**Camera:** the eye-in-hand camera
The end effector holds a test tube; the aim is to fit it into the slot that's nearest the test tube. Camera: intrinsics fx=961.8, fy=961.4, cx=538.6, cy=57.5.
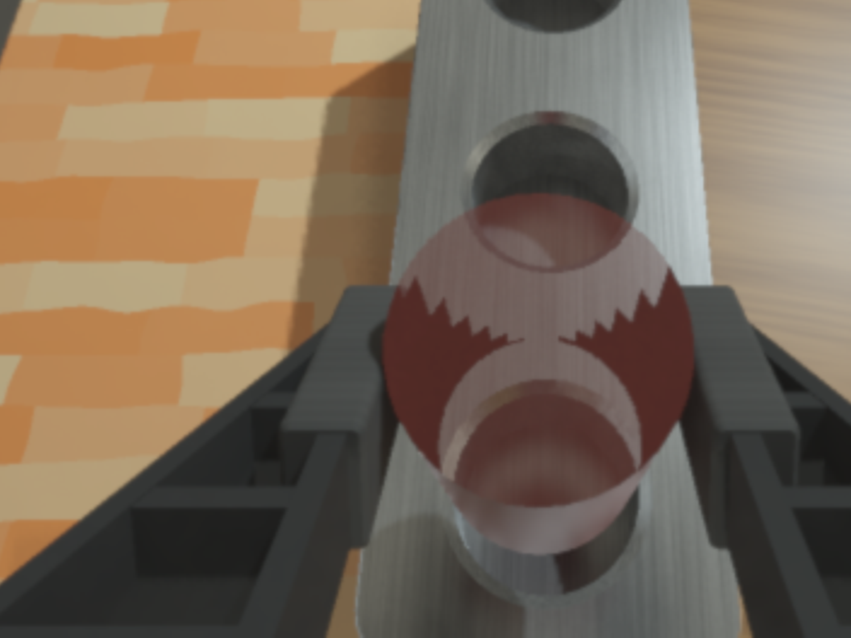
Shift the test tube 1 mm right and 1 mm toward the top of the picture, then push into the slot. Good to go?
Not yet. That move goes the wrong way. Tilt the test tube's top 3 deg toward the top of the picture, pivoting on its bottom. Shift the test tube 1 mm right and 1 mm toward the bottom of the picture. Then push it straight in.
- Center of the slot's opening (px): [546, 487]
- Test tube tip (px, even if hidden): [540, 442]
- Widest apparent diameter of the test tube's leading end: 192 px
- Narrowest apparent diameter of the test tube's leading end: 180 px
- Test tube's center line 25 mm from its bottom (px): [539, 407]
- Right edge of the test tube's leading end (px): [630, 442]
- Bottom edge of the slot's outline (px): [546, 594]
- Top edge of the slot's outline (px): [545, 390]
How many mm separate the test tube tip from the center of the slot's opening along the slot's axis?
Can't tell exactly from nearly end-on: roughly 13 to 32 mm. A side view would settle it.
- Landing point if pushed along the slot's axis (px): [539, 479]
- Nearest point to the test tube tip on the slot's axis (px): [547, 451]
